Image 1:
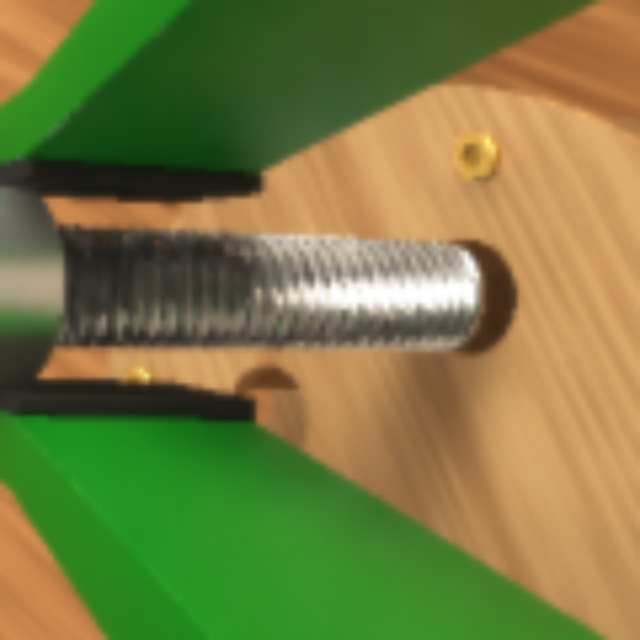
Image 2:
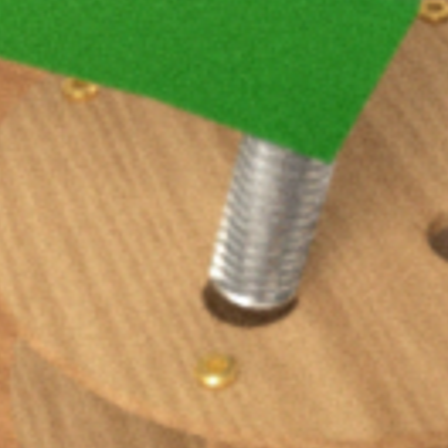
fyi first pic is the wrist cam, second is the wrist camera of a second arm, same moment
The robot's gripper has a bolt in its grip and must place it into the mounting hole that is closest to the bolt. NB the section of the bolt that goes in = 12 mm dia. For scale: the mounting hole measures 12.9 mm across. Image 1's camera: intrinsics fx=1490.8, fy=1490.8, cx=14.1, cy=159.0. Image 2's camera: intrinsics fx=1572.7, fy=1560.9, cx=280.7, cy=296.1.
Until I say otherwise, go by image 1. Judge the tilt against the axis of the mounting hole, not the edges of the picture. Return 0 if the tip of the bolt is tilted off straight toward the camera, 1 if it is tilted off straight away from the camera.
0
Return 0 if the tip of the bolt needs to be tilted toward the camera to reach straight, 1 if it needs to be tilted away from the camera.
1
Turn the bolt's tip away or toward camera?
away
